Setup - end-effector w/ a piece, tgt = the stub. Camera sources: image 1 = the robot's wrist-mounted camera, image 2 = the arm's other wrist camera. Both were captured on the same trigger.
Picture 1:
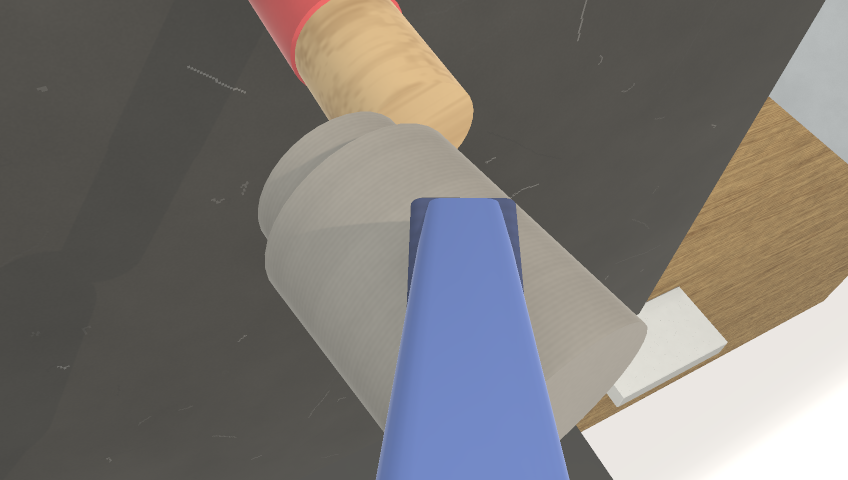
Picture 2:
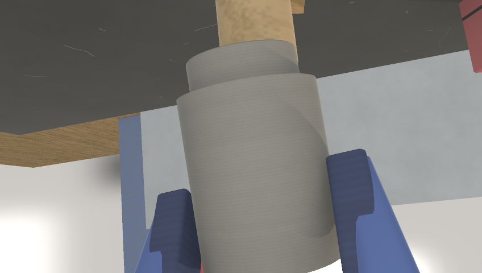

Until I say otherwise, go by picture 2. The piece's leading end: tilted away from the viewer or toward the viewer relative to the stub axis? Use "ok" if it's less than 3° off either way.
Toward

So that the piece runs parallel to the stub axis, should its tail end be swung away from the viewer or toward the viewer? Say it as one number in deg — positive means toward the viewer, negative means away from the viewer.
9

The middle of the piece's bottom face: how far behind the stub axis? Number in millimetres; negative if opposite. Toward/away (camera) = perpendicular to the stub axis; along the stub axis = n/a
-15.6

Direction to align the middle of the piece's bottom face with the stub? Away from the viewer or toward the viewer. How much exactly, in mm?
Away, 15.6 mm

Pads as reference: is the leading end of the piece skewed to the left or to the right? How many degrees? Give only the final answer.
Right, 4°

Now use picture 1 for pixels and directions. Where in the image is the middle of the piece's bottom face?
(333, 183)

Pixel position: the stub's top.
(416, 136)

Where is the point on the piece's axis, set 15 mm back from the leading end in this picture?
(389, 245)

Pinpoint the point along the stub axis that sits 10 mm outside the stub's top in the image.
(446, 177)

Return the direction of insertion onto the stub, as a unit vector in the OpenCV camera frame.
[-0.47, -0.72, 0.51]

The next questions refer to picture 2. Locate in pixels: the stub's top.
(259, 66)

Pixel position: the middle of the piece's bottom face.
(240, 57)

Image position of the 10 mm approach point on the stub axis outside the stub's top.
(263, 100)

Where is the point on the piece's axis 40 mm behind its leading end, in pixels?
(267, 220)

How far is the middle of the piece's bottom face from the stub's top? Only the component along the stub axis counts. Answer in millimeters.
2.9 mm

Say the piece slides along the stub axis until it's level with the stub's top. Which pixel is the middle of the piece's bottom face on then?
(239, 46)

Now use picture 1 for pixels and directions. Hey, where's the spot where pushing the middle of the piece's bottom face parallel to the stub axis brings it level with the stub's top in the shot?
(326, 170)

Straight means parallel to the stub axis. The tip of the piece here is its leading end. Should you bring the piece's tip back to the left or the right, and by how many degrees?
The right, 9°

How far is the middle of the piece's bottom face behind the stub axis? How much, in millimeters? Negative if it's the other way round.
-5.6

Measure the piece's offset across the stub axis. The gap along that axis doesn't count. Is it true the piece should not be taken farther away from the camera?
No
